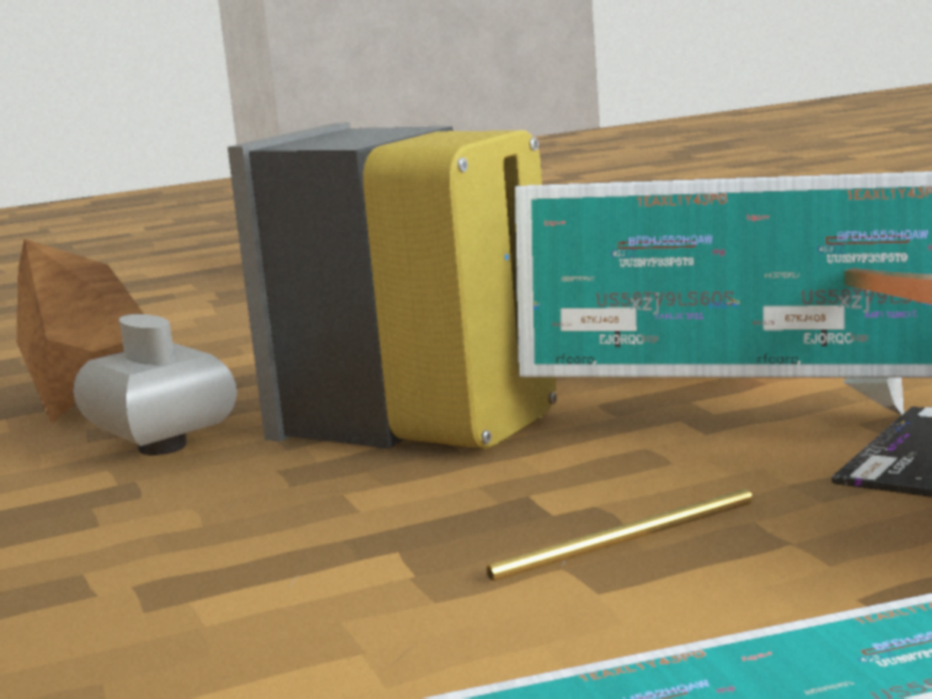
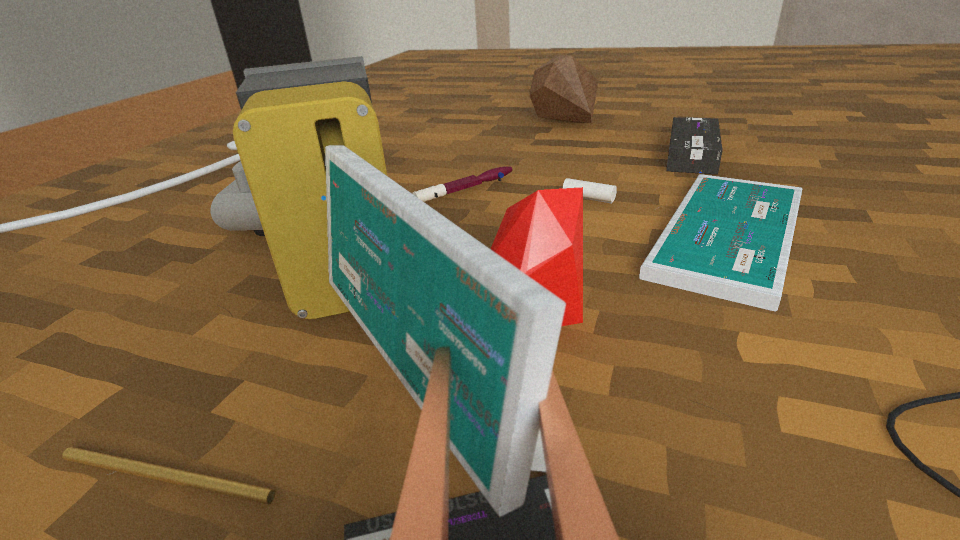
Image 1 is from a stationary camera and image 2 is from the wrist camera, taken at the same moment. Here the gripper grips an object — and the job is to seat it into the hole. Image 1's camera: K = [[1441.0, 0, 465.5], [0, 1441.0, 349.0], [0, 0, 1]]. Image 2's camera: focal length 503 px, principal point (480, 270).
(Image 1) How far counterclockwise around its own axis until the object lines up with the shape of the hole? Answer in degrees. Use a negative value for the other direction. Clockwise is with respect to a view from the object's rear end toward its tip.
11

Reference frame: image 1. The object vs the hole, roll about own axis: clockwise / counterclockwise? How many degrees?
Clockwise, 11°

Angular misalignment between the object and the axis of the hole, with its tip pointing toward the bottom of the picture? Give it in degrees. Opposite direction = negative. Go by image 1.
3

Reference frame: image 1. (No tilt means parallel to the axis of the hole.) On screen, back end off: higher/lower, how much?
Higher, 3°

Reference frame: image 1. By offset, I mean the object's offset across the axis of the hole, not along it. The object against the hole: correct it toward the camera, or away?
away

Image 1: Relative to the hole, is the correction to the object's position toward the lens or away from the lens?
Away from the lens

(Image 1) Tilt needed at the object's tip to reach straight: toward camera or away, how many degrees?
Away, 17°

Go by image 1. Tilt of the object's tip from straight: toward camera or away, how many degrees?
Toward, 17°

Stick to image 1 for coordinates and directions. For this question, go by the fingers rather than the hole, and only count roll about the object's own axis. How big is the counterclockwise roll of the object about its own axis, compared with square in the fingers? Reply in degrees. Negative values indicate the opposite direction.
-11

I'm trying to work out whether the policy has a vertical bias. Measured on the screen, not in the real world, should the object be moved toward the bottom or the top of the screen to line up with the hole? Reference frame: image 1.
Top

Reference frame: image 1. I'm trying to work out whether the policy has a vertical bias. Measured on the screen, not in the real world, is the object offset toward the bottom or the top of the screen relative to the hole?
Bottom

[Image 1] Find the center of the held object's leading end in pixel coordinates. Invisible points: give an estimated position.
(520, 281)

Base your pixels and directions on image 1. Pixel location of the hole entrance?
(518, 251)

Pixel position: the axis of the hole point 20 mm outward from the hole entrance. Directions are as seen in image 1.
(571, 253)

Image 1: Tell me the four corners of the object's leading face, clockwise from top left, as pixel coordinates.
(515, 186), (521, 187), (525, 375), (519, 377)

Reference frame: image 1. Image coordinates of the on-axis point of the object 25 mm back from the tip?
(595, 280)

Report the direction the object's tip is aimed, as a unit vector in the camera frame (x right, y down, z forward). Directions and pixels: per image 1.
[-0.96, 0.00, 0.27]

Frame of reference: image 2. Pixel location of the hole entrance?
(343, 194)

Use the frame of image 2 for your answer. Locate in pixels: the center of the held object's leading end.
(336, 218)

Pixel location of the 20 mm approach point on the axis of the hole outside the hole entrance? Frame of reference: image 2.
(345, 213)

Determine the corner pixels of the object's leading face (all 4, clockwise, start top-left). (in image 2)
(325, 145), (345, 145), (346, 281), (329, 284)

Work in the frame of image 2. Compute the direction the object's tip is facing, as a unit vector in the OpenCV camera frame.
[-0.54, -0.42, 0.73]

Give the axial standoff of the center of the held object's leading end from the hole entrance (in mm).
2.8 mm

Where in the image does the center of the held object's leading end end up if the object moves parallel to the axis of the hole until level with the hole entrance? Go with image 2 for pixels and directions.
(336, 215)

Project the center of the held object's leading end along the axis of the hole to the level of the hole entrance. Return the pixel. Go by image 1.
(513, 281)

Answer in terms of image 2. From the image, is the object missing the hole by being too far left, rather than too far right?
Yes

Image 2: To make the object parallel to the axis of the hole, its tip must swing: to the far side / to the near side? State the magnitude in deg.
Near side, 1°
